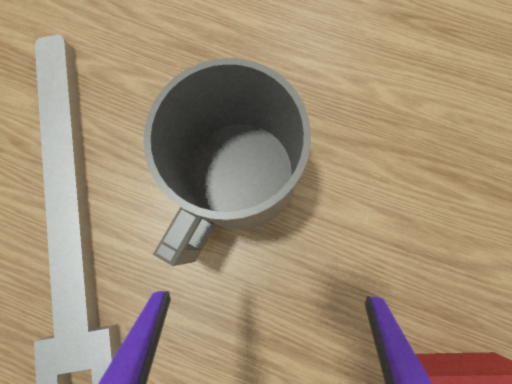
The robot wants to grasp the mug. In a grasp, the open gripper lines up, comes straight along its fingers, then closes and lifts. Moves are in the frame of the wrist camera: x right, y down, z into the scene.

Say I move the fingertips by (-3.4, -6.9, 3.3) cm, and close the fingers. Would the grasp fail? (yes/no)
yes

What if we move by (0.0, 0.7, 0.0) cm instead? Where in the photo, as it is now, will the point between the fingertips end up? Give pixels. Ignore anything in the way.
(266, 317)

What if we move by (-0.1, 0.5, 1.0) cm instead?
(262, 303)

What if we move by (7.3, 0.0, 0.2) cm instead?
(471, 295)

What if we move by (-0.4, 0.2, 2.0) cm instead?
(256, 287)
